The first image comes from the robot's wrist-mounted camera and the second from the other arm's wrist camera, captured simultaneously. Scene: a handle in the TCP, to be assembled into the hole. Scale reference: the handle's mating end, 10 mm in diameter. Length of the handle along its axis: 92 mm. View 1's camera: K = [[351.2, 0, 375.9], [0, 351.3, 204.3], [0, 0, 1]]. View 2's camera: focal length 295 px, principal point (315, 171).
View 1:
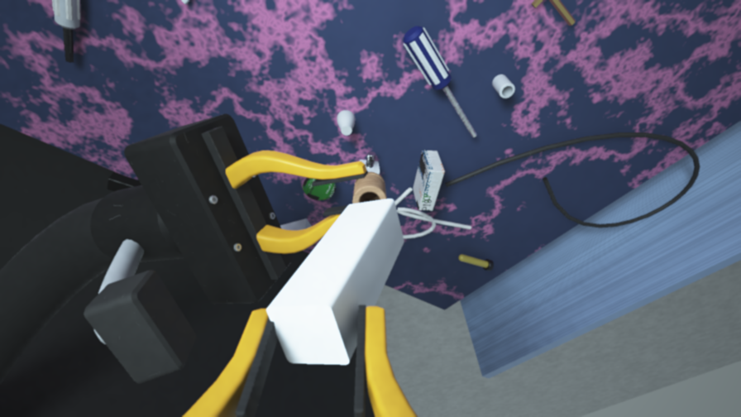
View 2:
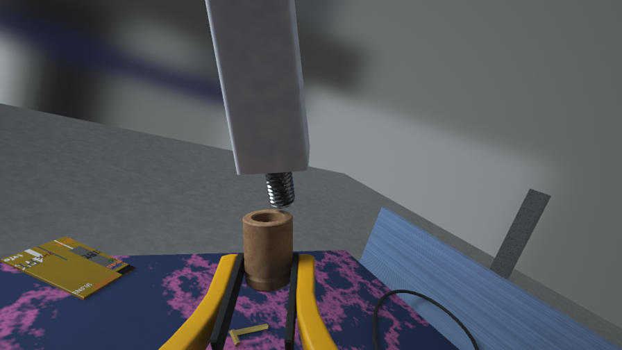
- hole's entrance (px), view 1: (369, 202)
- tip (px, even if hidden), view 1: (385, 209)
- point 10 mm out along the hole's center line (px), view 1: (369, 210)
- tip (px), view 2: (282, 202)
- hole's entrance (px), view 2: (268, 216)
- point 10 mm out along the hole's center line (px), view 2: (267, 189)
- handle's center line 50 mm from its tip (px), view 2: (263, 64)
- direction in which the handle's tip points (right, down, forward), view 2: [0.07, 0.90, 0.43]
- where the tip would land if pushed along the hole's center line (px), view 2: (282, 210)
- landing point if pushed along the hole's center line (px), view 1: (384, 206)
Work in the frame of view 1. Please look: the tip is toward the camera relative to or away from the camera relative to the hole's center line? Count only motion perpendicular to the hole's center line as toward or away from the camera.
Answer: away
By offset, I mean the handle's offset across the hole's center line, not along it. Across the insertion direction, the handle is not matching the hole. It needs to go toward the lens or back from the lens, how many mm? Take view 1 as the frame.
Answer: Toward the lens, 2.9 mm.
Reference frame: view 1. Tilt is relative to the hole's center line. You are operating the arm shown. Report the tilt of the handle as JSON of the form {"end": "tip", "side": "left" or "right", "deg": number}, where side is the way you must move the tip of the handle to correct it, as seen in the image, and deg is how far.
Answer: {"end": "tip", "side": "left", "deg": 16}
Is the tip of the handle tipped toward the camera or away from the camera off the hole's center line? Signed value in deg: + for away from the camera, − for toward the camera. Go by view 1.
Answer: 1
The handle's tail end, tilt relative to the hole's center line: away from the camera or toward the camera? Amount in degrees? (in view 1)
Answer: toward, 1 degree
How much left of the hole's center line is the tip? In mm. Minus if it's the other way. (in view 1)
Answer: -7.8
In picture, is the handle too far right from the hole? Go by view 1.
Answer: Yes
